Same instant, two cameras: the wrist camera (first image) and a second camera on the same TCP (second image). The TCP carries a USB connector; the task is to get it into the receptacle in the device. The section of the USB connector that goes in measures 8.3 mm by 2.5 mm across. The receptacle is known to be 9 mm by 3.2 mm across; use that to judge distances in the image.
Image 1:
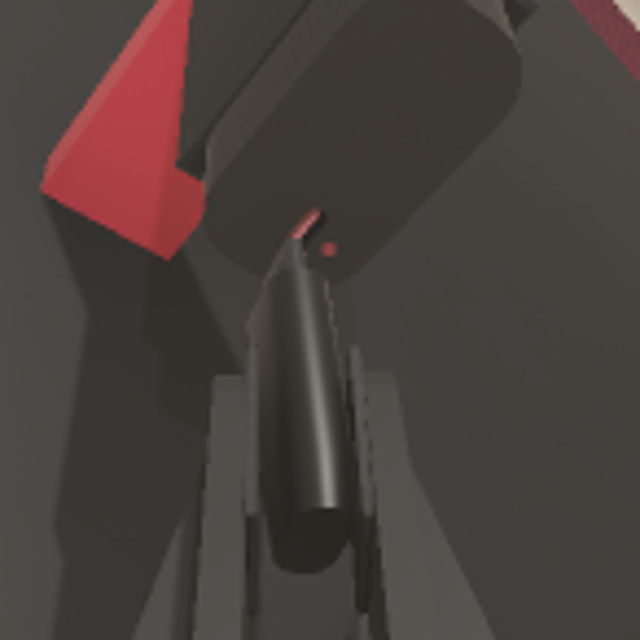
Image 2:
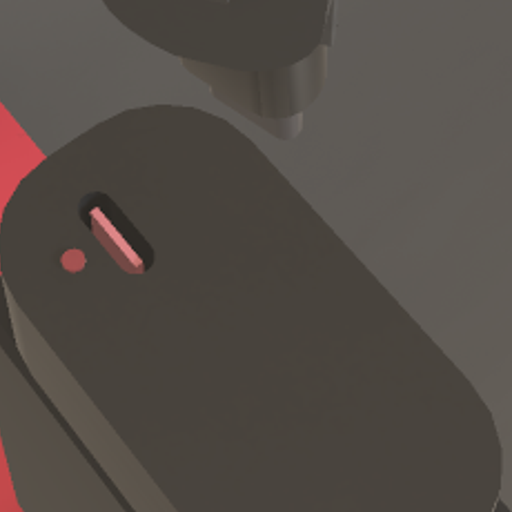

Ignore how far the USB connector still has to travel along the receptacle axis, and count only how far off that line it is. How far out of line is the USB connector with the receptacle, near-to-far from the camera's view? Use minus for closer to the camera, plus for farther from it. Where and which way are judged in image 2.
-0.8 mm
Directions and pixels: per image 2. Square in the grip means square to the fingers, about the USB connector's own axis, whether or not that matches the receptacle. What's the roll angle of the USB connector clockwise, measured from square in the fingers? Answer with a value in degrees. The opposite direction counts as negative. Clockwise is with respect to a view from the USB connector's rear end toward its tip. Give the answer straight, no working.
21.9
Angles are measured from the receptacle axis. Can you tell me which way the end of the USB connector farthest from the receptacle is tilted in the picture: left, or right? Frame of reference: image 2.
Left
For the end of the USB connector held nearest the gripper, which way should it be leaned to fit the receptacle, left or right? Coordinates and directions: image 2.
right
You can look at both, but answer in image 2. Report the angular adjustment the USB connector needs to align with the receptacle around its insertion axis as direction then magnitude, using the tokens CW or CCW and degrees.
CW 14.3
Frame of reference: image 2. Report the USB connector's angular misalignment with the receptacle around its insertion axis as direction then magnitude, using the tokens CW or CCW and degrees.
CCW 14.3
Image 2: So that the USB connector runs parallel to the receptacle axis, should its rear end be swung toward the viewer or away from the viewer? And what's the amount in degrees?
2.4° away
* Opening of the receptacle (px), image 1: (302, 233)
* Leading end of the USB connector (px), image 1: (282, 262)
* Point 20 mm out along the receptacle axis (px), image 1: (307, 331)
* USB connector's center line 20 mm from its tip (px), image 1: (296, 387)
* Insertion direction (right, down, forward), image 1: [0.01, -0.64, 0.77]
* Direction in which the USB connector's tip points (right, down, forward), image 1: [-0.05, -0.67, 0.74]
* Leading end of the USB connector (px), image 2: (255, 107)
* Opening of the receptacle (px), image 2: (115, 232)
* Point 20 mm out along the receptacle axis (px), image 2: (102, 111)
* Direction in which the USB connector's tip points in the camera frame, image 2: [0.05, 0.58, 0.81]
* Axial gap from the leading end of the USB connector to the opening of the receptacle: 20.7 mm
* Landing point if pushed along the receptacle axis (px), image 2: (253, 233)
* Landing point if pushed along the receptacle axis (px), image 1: (279, 164)
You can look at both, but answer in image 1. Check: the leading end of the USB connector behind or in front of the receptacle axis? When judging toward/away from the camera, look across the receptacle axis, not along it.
In front
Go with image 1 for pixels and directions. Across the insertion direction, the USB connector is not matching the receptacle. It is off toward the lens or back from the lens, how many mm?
Toward the lens, 11.4 mm.
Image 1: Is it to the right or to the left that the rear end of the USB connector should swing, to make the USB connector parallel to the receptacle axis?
Left
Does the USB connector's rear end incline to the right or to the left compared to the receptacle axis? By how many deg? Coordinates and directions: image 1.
3.3° right
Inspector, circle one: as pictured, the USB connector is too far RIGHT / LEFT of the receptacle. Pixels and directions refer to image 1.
Left
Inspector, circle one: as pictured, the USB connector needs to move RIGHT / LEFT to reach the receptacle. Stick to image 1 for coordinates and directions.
Right
